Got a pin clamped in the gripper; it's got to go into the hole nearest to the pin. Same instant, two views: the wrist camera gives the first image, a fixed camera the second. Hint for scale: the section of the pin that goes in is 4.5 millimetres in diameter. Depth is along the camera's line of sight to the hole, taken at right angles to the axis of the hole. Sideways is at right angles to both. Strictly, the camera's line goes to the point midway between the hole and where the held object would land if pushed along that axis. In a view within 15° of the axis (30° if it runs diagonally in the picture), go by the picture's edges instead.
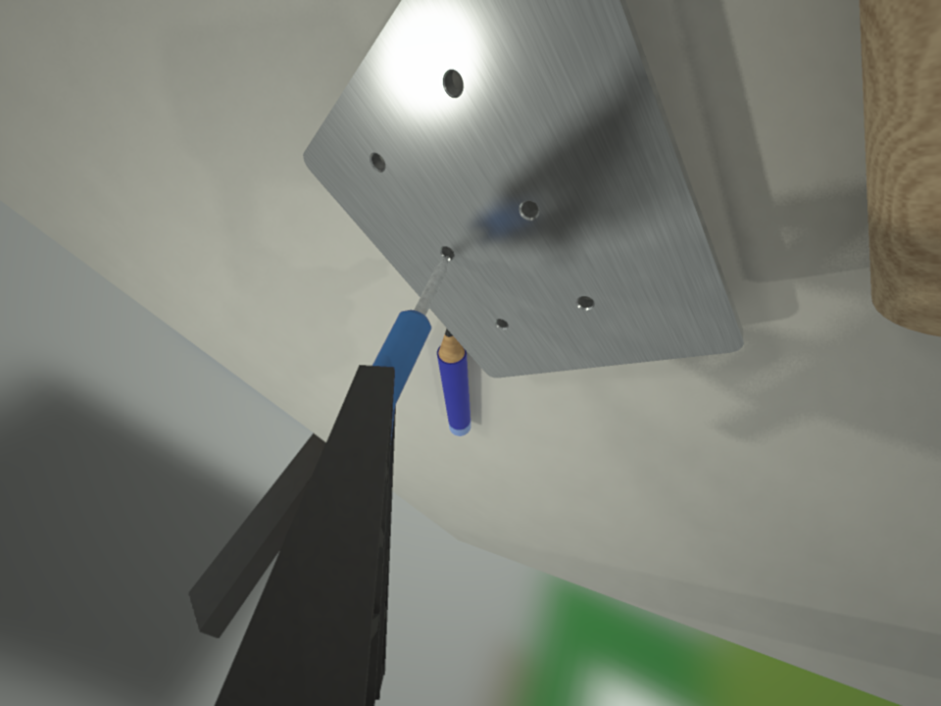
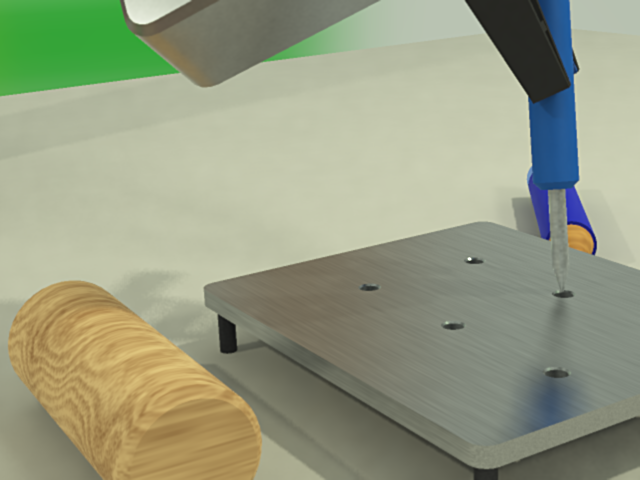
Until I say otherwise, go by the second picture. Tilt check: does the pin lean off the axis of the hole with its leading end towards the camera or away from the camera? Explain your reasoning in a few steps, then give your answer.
If it were straight, the pin would be seen about 71° from end-on
It's seen about 83° from end-on
Its rear end leans 83 - 71 = 12° away from the camera, so its leading end points towards the camera
Final answer: towards
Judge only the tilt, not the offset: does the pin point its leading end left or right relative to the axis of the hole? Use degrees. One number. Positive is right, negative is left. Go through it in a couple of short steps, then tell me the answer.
Leading end at (562, 291)
50 mm back along its center line: (551, 103)
If it were straight, that would be at (565, 105)
The difference has a component of 14.4 px left
At about 3.95 px/mm, that's 14.4 / 3.95 = 3.6 mm
Its rear end leans asin(3.6 / 50) = 4° that way, so its leading end points right
Final answer: +4
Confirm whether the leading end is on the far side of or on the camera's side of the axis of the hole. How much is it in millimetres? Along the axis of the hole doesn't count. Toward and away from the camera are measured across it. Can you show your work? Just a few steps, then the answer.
The second picture: leading end at (562, 291), hole at (563, 294)
The first picture: leading end at (447, 256), hole at (447, 253)
Let g be the gap along the axis, d the offset away from the second picture's camera, and s the offset to the right in the second picture
s ≈ -0.4 mm
In the second picture it looks 0.6 mm out along the axis: 0.94 g + 0.33 d = 0.6
In the first picture it looks 0.9 mm across the axis (right is positive): 0.49 d - 0.87 s = 0.9
Solving: g = 0.2 mm, d = 1.1 mm
Final answer: 1.1 mm to the far side
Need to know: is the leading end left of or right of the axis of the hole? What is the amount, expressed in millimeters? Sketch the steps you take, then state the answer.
Leading end at (562, 291), hole at (563, 294)
Gap along the axis ≈ 0.2 mm
Pushed straight in, it lands at (562, 292)
Its miss has a component of 1.5 px left
Scale that way ≈ 3.85 px/mm
Offset = 1.5 / 3.85 = 0.4 mm
Final answer: 0.4 mm left
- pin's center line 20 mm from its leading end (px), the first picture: (426, 299)
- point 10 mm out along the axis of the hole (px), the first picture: (434, 269)
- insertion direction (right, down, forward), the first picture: [0.43, -0.71, 0.56]
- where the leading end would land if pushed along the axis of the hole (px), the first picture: (448, 255)
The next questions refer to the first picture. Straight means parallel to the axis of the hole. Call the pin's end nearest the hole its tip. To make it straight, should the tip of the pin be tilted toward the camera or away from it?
The tip should be tilted 9° away from the camera.
